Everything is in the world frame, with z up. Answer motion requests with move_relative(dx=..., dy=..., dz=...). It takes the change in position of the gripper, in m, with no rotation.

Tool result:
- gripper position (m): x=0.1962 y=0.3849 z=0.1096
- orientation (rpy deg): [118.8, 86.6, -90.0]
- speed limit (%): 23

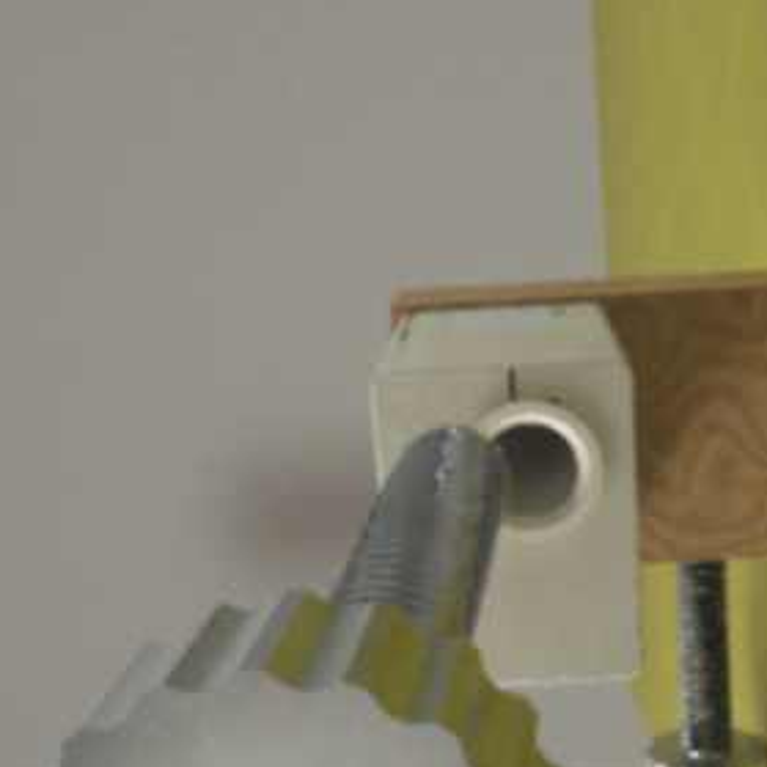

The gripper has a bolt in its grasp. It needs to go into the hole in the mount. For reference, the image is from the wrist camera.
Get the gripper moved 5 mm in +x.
move_relative(dx=0.0050, dy=0.0000, dz=0.0000)
